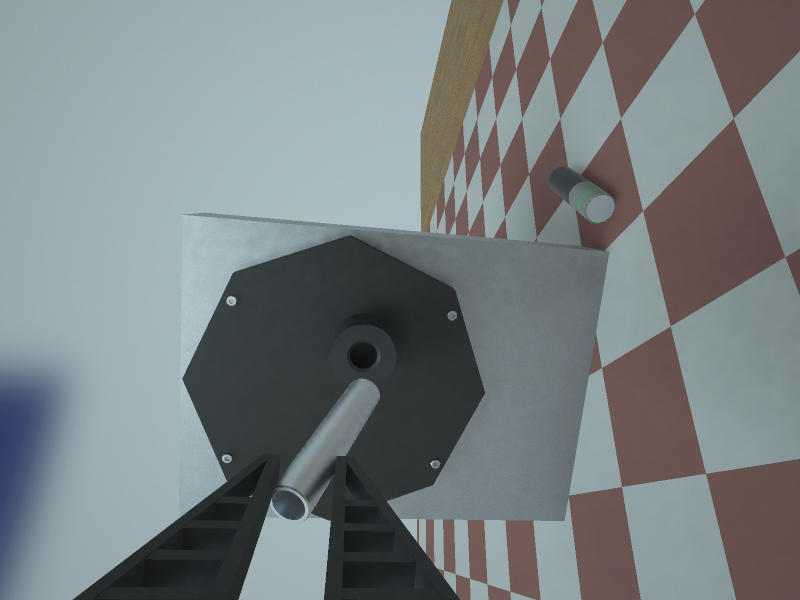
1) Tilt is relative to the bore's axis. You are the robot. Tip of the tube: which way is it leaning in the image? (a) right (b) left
a
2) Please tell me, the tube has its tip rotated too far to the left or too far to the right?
Too far to the right.
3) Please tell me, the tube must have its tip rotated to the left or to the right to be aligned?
To the left.
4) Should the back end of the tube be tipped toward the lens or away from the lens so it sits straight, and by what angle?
Toward the lens, 8°
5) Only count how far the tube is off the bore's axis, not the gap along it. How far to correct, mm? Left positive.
-0.8 mm
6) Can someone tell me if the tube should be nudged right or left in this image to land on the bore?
It should be nudged right.
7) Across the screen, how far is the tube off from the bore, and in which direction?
0.8 mm to the left
